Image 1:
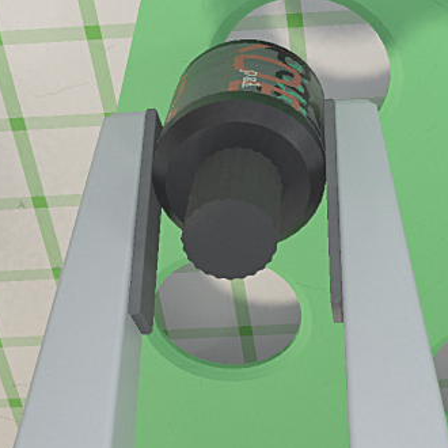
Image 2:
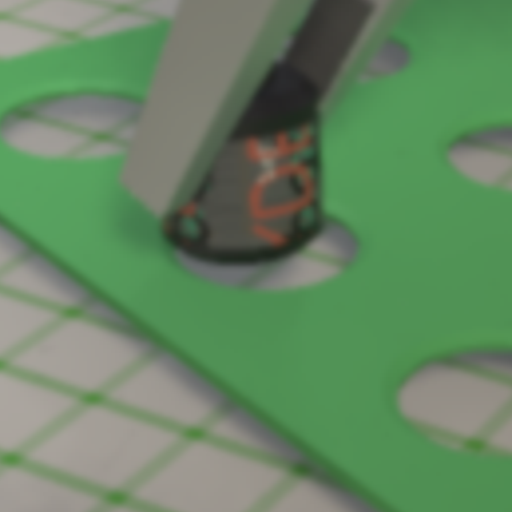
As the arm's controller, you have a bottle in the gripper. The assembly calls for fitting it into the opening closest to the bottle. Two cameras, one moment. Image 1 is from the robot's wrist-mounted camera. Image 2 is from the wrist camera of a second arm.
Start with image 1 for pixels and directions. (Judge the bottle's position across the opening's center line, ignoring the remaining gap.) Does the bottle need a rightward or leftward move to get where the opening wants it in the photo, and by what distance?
Rightward, 7.3 mm

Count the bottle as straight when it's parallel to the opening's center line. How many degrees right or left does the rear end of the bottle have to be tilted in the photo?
2° left.

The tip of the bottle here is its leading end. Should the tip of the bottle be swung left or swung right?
It should be swung right.

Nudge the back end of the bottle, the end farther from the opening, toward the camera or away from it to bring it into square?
Away from it

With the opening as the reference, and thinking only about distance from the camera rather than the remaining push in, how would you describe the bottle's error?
Further from the camera than the target

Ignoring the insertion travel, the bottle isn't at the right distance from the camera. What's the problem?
It's too far from the camera.

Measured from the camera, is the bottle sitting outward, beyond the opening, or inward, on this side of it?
Outward
